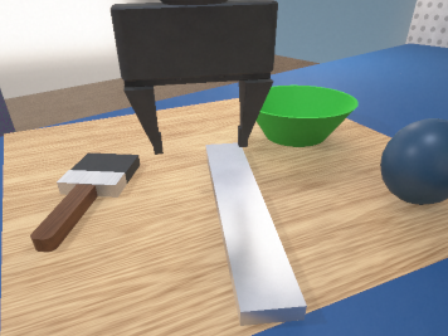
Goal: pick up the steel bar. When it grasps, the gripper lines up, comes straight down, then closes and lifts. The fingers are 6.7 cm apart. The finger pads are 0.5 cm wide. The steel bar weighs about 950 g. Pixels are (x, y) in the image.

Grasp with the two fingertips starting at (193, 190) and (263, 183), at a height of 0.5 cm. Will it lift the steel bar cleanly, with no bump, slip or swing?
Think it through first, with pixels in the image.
Way in: clear.
The fingers overlap it by 0.8 cm from their tips.
Width at the pads: 3.9 cm
Once gripped, the pads press on it head-on.
Weight: about 950 g
Center of mass: (240, 206), 3.9 cm horizontally from the middle of where it's gripped
That's more twist than the pads can resist.
Answer: No.
